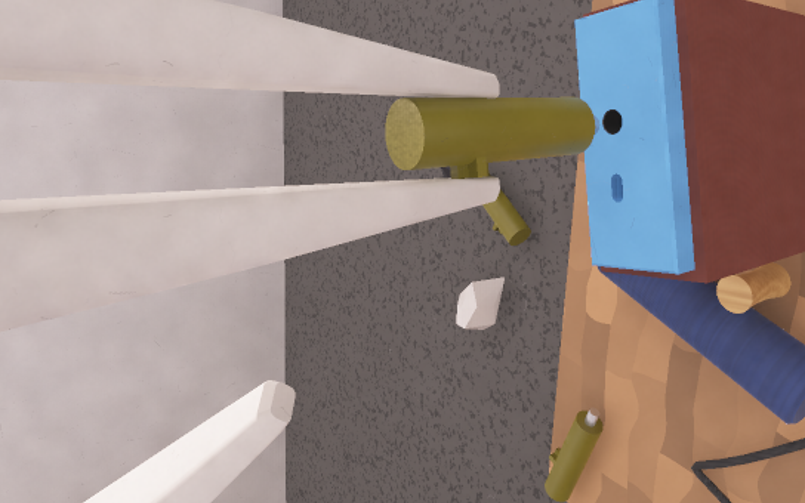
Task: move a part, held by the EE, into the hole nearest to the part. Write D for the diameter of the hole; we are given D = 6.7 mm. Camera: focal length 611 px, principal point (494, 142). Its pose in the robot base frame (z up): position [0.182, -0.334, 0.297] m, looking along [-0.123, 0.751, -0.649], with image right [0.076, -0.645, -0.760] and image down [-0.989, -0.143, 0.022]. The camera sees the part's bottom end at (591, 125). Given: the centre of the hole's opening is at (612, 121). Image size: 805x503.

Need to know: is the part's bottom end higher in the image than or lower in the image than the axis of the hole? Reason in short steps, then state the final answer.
Tip at (591, 125), hole at (612, 121)
Gap along the axis ≈ 11.2 mm
Pushed straight in, it lands at (617, 124)
Its miss has a component of 2.9 px toward the bottom of the picture
Scale that way ≈ 3.5 px/mm
Offset = 2.9 / 3.5 = 0.8 mm
Final answer: lower

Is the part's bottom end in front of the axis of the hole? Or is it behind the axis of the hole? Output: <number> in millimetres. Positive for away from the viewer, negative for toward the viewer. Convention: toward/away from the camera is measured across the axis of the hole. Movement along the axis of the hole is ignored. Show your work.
Tip at (591, 125), hole at (612, 121)
Gap along the axis ≈ 11.2 mm
Pushed straight in, it lands at (617, 124)
Its miss has a component of 5.4 px toward the viewer
Scale that way ≈ 2.8 px/mm
Offset = 5.4 / 2.8 = 1.9 mm
Final answer: -1.9

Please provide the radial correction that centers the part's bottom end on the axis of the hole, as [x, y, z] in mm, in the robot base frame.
[0.6, 2.0, 0.0]

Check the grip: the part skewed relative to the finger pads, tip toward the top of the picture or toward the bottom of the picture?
up

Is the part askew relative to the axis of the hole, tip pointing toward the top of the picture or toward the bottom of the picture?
up

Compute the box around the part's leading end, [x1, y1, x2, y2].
[583, 114, 600, 135]

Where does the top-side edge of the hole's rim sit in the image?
(612, 110)

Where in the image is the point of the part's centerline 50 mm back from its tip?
(442, 132)

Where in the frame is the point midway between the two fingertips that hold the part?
(489, 137)

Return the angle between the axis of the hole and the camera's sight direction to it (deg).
39°

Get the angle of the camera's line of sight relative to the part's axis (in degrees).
40°

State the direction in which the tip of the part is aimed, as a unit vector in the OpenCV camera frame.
[0.76, -0.05, 0.65]

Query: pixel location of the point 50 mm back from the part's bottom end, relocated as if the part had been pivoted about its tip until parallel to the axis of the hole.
(442, 126)
